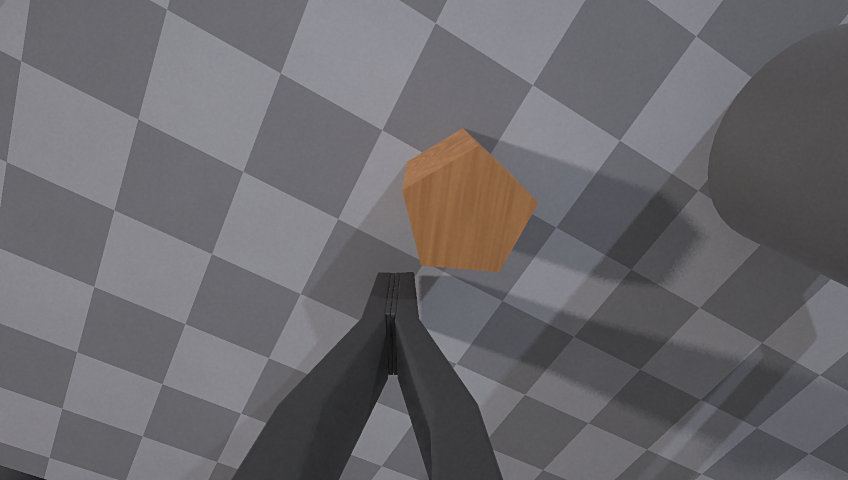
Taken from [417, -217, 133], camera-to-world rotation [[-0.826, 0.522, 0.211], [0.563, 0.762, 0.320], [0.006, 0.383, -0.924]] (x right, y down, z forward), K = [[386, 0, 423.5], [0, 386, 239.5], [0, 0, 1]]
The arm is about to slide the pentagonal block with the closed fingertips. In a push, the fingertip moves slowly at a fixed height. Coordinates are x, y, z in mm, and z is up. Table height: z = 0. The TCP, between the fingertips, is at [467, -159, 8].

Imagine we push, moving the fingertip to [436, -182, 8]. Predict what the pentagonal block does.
It slides, and turns clockwise by about 15° (seen from above).

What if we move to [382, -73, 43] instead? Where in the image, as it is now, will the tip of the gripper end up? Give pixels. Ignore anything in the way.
[770, 420]

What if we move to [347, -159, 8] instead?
[715, 108]

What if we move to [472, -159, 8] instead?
[387, 306]

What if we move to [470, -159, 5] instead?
[392, 298]
